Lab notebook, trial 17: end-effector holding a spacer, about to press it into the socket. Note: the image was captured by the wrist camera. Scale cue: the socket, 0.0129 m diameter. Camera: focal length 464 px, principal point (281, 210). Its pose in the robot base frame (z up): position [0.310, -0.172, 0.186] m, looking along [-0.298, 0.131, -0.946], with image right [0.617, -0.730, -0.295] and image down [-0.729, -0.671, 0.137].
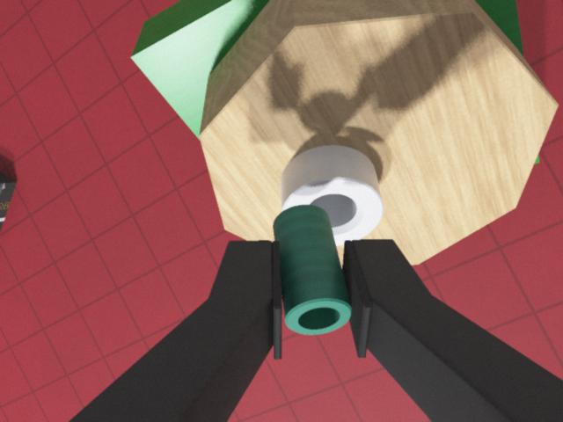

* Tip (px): (301, 224)
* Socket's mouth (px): (332, 215)
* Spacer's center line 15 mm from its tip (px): (312, 281)
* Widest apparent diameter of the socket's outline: 51 px
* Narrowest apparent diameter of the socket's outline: 33 px
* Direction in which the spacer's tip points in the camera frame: [-0.11, -0.72, 0.68]
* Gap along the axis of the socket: 12 mm
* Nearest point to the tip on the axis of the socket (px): (337, 253)
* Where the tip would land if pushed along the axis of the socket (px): (298, 186)

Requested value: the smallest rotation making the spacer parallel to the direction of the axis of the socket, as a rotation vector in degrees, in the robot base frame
[-3, -2, -3]

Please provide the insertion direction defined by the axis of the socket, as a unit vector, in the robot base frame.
[0.32, 0.60, -0.73]

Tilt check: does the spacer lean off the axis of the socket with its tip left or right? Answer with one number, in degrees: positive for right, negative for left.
-5.0

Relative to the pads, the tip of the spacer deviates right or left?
Left

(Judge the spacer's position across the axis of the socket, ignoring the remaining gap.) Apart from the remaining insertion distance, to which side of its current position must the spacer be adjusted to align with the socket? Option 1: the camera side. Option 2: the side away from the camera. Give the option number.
2

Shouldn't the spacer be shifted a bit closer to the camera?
No
